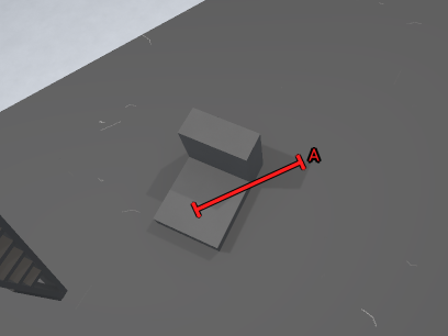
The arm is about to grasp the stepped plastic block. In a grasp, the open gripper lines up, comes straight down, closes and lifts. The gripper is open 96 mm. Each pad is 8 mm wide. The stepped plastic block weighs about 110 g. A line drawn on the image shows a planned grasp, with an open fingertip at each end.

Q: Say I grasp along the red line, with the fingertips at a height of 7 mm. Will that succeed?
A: No
